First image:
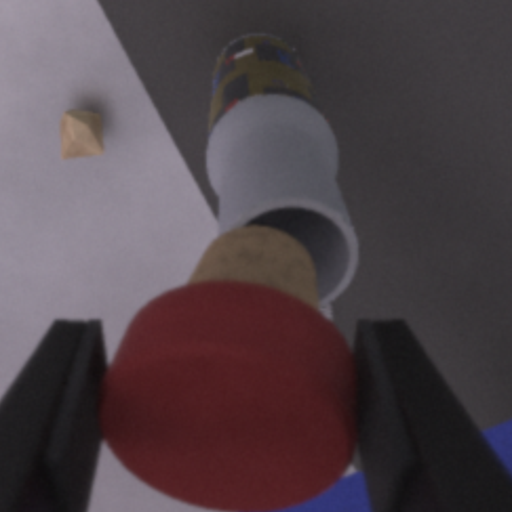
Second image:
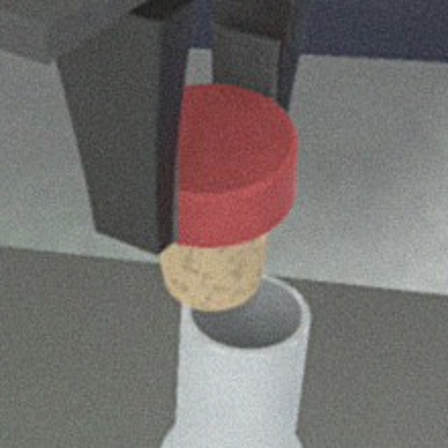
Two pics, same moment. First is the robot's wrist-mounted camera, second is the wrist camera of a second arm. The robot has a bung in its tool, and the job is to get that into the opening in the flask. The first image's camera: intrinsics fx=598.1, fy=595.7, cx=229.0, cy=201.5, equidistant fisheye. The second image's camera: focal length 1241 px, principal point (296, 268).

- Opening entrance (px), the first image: (288, 261)
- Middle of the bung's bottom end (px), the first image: (257, 276)
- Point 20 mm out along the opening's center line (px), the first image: (298, 329)
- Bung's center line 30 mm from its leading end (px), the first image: (229, 409)
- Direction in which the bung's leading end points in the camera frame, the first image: [0.16, -0.46, 0.87]
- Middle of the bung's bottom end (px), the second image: (212, 274)
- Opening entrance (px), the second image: (246, 311)
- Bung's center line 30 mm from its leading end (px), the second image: (209, 161)
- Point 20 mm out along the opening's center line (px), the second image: (253, 234)
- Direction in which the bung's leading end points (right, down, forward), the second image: [-0.03, 0.68, 0.73]
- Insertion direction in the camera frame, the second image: [-0.09, 0.78, 0.62]
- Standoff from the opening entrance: 12.0 mm
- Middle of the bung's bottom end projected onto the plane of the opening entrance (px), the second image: (209, 319)
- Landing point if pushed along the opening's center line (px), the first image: (254, 239)
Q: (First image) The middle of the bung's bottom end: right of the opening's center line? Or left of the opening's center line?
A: Left
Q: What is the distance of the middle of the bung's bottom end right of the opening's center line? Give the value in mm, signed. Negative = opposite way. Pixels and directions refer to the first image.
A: -5.7
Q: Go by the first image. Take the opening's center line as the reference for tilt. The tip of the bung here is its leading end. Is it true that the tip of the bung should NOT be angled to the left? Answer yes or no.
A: no
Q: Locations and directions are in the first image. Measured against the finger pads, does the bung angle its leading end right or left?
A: Right
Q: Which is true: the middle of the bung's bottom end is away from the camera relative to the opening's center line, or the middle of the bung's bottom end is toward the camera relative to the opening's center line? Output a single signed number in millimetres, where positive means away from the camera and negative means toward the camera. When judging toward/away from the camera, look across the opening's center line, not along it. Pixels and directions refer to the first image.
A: -5.7
